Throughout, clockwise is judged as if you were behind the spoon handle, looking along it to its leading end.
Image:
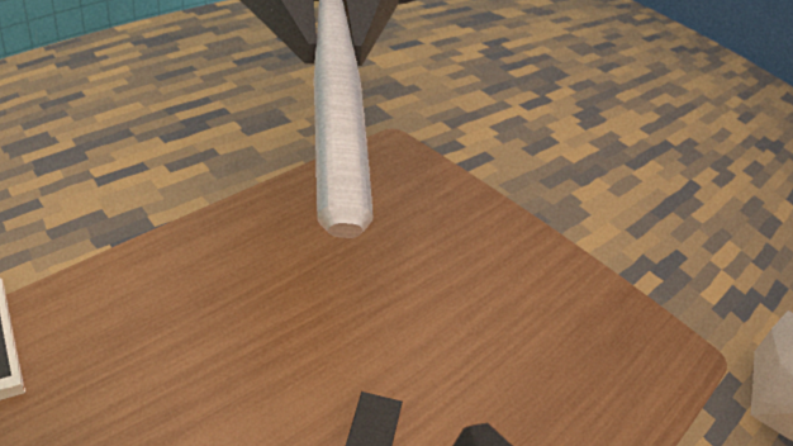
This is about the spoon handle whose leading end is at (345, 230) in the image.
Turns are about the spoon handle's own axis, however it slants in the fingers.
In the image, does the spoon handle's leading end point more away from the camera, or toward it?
Toward
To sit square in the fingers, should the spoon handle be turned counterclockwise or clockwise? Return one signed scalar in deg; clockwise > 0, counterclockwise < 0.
5
